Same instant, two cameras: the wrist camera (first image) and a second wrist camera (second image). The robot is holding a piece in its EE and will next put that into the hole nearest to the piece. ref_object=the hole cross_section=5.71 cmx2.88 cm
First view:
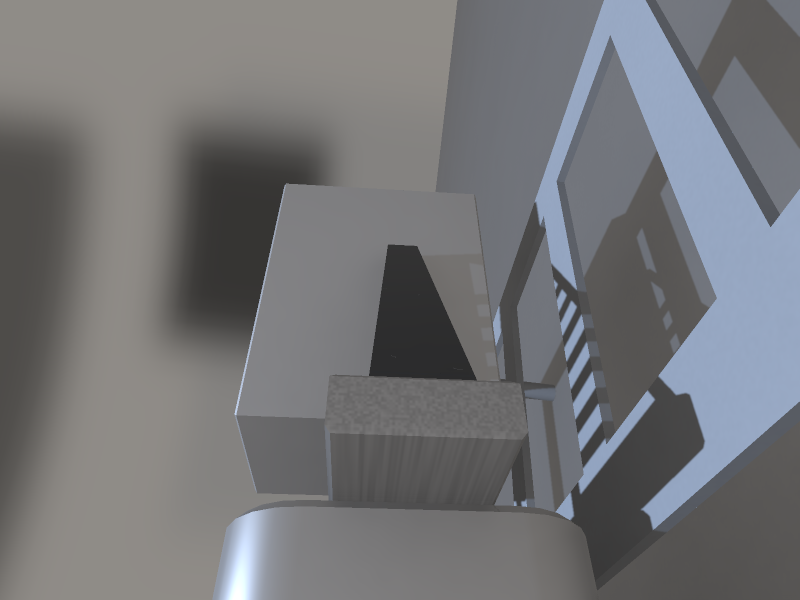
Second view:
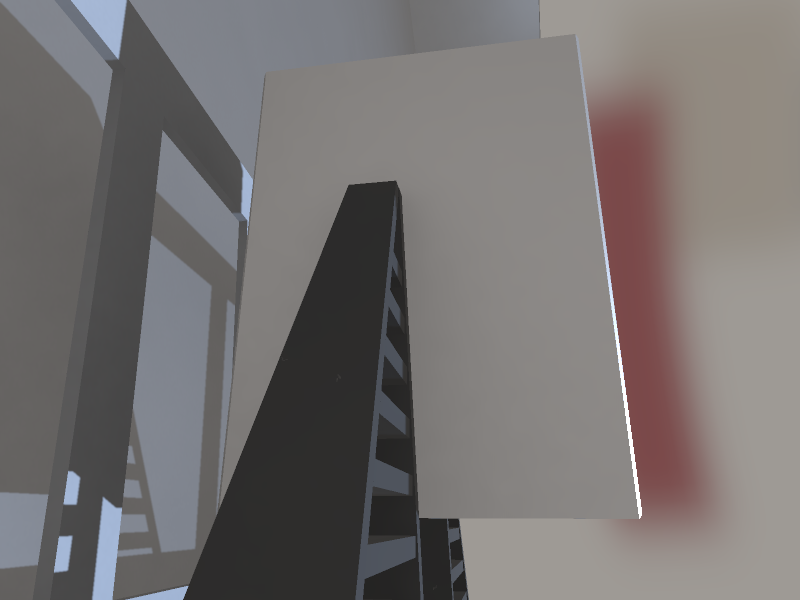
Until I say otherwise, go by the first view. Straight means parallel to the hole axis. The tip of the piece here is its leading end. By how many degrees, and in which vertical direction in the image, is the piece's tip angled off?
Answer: 4.0° up

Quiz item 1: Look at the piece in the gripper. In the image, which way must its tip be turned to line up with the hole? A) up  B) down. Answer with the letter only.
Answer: B

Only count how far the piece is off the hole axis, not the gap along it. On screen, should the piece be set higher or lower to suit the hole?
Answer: lower

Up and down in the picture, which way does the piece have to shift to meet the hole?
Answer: Down

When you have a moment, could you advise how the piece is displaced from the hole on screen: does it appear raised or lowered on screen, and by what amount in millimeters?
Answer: Raised, 4.9 mm

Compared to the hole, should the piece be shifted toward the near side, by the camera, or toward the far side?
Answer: Toward the near side, 3.9 mm.

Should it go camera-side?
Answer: Yes.
